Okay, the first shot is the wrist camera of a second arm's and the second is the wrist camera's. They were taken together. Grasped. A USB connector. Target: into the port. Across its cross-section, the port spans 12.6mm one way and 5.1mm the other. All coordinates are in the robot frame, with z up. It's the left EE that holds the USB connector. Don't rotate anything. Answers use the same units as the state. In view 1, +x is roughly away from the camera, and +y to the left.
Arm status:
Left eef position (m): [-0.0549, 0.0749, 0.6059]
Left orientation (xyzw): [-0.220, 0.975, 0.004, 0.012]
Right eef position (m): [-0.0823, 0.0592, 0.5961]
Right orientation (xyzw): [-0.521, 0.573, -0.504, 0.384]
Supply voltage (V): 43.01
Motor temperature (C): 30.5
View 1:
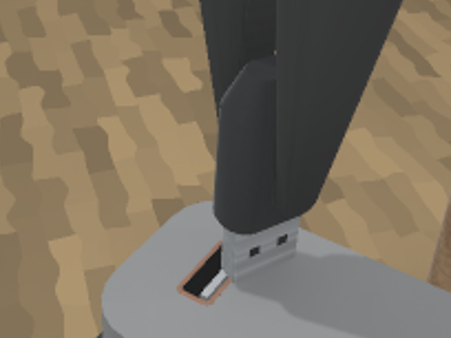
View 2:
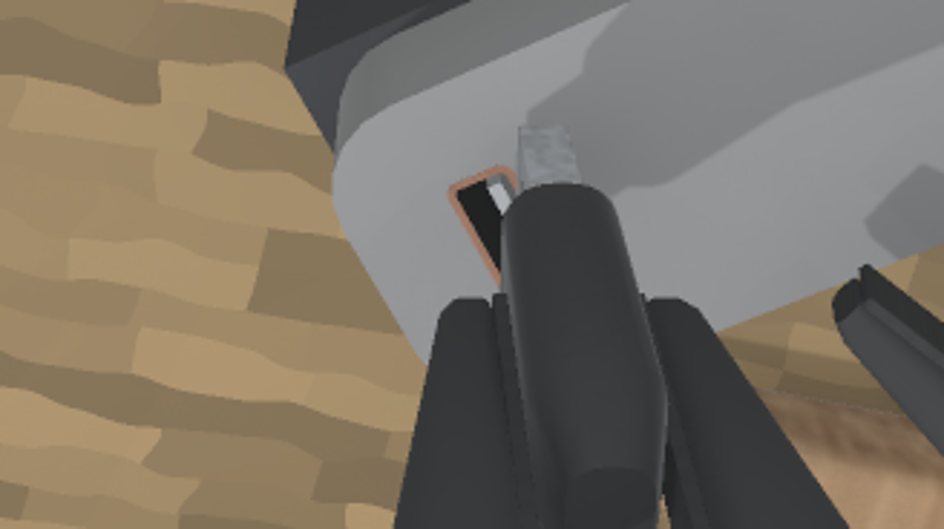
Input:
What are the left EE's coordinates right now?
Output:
[-0.0549, 0.0749, 0.6059]
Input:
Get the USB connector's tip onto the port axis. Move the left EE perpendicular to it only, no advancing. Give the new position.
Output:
[-0.0552, 0.0819, 0.6059]
